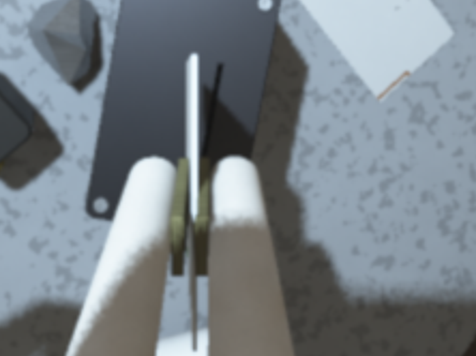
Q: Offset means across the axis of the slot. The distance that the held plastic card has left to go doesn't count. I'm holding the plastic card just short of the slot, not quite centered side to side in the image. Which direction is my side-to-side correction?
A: Rightward.
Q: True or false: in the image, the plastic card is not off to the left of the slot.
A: False
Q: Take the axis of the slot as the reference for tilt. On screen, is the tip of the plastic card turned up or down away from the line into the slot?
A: down
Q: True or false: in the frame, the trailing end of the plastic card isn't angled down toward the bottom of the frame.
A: True
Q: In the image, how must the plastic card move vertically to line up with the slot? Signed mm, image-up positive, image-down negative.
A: -4 mm
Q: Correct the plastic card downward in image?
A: Yes
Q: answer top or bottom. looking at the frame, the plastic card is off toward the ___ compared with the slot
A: top
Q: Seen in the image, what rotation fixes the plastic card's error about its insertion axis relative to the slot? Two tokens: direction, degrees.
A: clockwise 10
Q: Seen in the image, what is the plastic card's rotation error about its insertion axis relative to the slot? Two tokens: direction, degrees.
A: anticlockwise 10
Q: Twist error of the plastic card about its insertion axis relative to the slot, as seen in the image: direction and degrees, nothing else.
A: counterclockwise 10°
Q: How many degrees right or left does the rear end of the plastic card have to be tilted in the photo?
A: 2° left.
